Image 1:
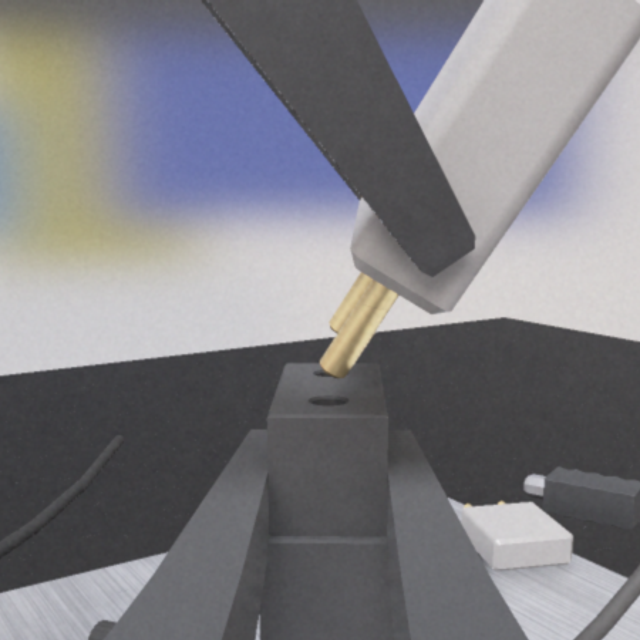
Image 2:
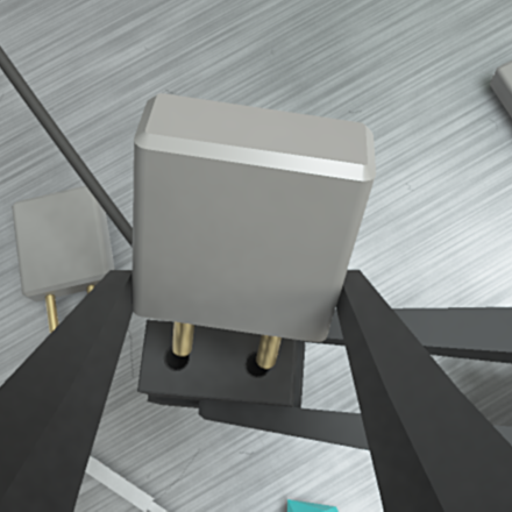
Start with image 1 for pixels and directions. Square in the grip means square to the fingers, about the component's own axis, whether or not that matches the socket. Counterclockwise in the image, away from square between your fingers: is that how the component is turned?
No
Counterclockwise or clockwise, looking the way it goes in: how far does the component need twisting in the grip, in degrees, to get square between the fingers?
counterclockwise, 5 degrees
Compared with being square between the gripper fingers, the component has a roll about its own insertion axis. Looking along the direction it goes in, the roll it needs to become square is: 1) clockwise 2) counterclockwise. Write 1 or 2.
2
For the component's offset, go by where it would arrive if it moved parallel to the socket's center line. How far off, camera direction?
2 mm too close to the camera.
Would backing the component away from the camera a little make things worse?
No
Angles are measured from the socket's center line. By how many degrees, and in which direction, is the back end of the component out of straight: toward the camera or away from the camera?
11°, toward the camera
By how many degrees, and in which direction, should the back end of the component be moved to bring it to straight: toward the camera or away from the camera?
11°, away from the camera
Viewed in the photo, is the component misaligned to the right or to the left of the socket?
Right
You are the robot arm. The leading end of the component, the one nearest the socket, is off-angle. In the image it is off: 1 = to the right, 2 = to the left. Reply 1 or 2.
2
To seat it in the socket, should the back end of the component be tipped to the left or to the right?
left
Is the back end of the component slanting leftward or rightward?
It slants rightward.
